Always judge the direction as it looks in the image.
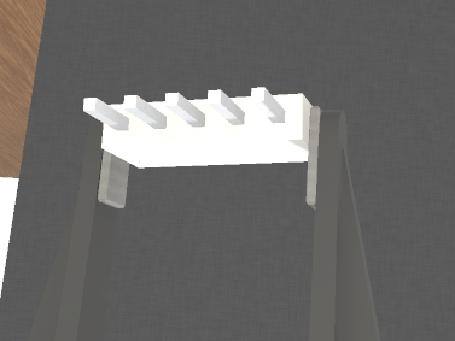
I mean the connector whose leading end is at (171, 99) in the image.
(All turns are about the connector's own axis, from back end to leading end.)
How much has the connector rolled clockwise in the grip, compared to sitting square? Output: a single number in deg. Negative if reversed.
-2.2
